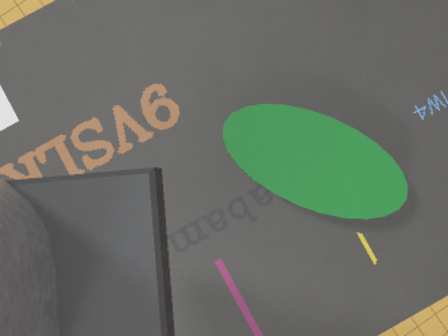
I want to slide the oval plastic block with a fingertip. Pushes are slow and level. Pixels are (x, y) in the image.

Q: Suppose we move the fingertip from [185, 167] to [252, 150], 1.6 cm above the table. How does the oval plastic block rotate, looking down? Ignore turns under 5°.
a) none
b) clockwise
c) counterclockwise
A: b
